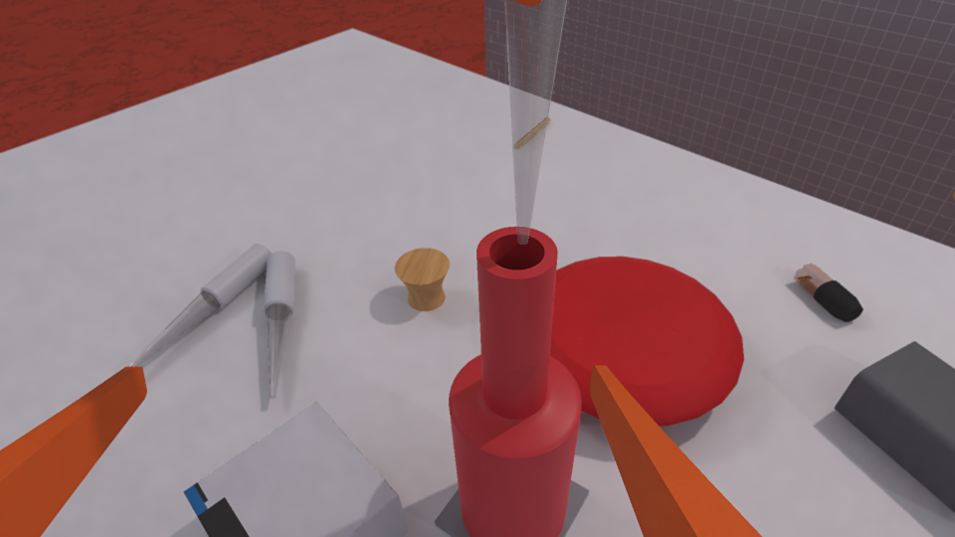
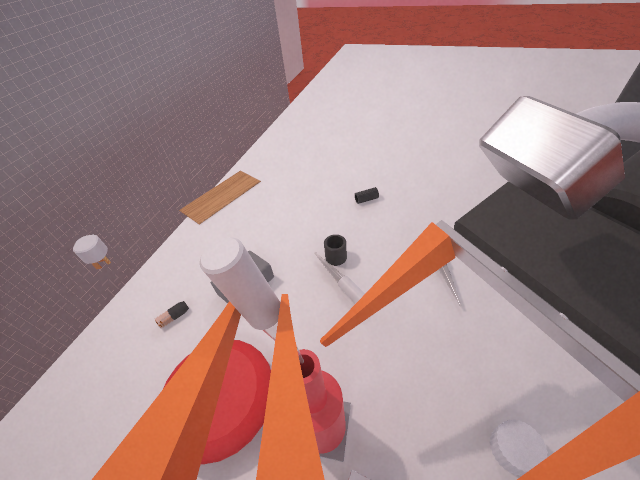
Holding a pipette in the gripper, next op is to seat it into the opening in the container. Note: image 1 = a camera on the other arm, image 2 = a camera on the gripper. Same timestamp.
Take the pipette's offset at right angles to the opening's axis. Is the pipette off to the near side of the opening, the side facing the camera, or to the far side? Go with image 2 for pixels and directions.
far
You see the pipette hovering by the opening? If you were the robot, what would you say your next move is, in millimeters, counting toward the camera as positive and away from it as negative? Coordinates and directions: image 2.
+1 mm
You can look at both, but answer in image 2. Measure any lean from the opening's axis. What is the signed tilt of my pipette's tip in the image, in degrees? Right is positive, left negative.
9°
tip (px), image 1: (522, 242)
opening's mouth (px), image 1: (516, 251)
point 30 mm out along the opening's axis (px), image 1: (518, 138)
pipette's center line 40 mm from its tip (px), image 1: (532, 65)
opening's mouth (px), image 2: (302, 366)
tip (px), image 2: (301, 361)
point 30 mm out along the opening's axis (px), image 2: (294, 341)
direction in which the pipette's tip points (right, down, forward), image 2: [0.23, 0.64, 0.73]
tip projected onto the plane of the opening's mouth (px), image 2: (302, 363)
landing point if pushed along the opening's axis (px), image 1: (522, 252)
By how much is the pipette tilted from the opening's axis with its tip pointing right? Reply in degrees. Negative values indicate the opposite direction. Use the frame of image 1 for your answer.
-2
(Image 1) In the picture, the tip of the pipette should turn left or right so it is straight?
right
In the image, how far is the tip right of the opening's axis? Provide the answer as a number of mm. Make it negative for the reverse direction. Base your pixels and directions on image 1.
1
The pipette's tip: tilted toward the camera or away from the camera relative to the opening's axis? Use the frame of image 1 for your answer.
toward
